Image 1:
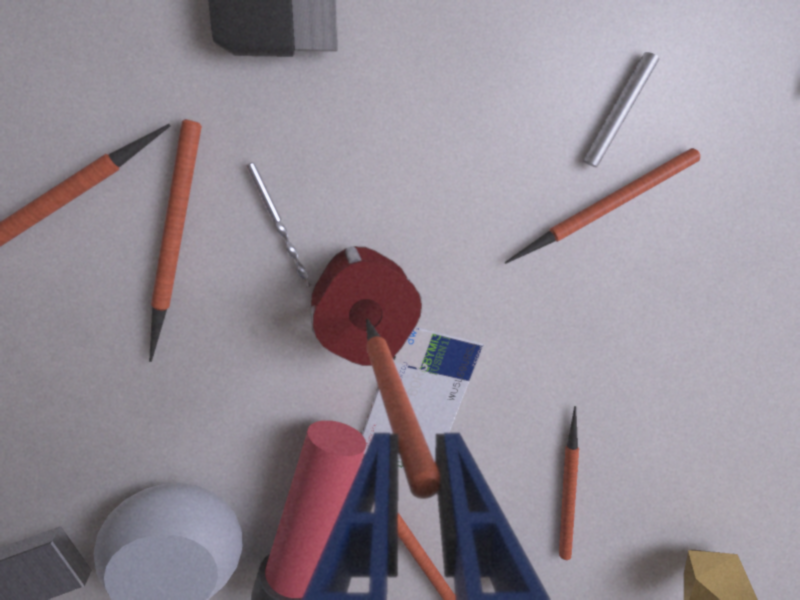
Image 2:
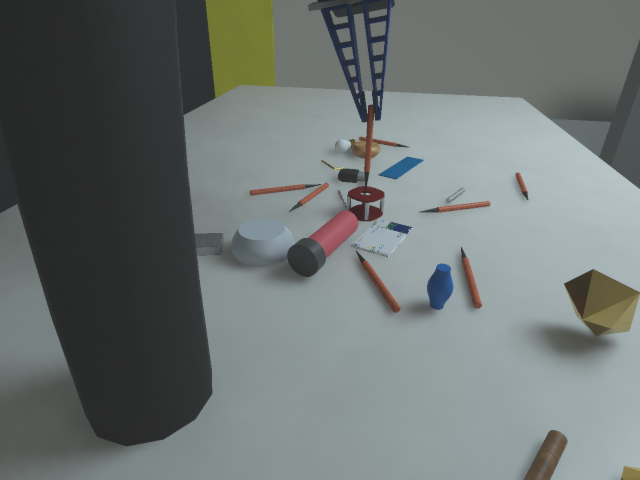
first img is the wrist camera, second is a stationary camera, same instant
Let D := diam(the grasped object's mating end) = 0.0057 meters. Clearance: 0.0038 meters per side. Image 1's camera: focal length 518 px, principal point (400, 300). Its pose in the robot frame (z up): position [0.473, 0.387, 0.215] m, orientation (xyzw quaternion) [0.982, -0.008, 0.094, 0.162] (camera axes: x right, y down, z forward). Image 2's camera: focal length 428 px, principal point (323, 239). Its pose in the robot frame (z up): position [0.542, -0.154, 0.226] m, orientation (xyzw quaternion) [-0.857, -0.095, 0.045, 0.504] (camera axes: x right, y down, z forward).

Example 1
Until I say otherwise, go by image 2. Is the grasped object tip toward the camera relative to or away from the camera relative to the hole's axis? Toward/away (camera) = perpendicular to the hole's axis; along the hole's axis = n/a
Toward

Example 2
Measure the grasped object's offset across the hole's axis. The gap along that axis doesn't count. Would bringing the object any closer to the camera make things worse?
Yes
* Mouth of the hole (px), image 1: (365, 315)
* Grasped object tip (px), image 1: (367, 319)
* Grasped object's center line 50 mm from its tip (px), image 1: (388, 379)
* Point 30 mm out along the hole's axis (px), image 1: (377, 345)
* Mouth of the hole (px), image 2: (365, 192)
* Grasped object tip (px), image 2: (365, 190)
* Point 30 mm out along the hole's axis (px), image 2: (367, 168)
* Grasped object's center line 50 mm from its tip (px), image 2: (368, 149)
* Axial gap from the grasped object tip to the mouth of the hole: 3 mm
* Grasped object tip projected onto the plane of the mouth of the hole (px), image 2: (365, 193)
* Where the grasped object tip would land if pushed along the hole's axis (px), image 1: (366, 317)

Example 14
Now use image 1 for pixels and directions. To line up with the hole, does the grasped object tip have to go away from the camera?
No

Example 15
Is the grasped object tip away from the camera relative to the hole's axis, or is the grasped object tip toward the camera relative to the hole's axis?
Away
